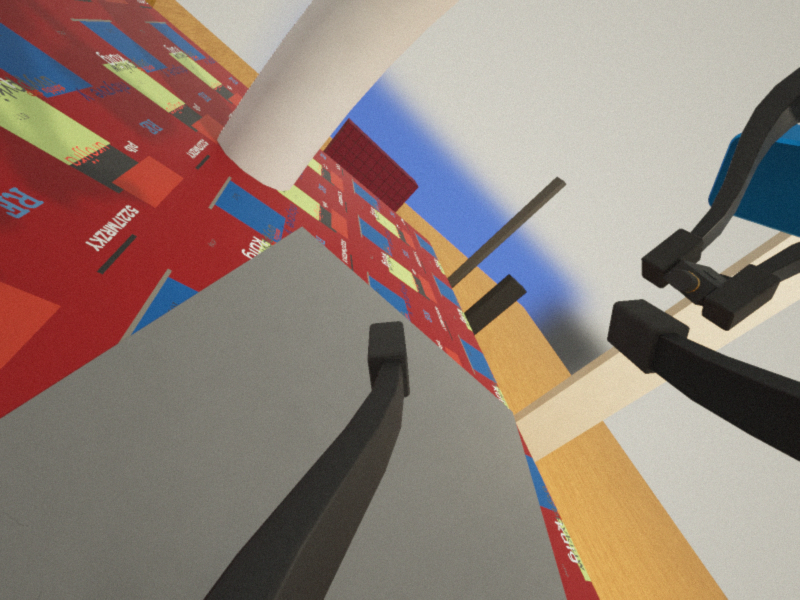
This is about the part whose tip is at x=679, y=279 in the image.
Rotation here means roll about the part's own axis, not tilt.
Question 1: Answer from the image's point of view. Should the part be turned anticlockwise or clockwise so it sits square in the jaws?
Anticlockwise

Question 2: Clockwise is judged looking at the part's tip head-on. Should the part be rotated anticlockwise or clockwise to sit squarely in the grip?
Anticlockwise
